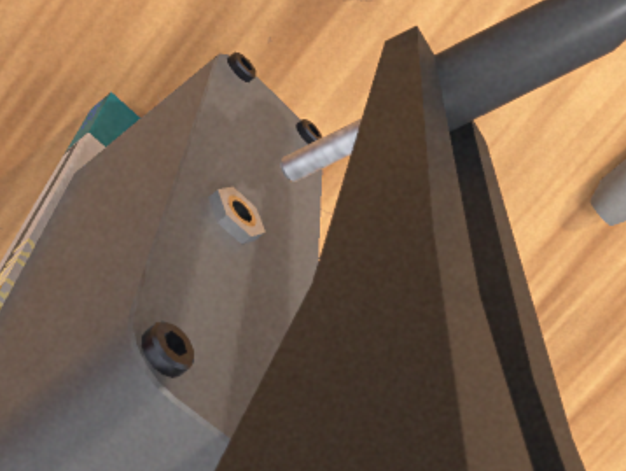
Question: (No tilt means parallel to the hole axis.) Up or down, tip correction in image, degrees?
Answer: Down 11.7°
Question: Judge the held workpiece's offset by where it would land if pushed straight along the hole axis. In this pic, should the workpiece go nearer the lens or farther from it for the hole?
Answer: Farther
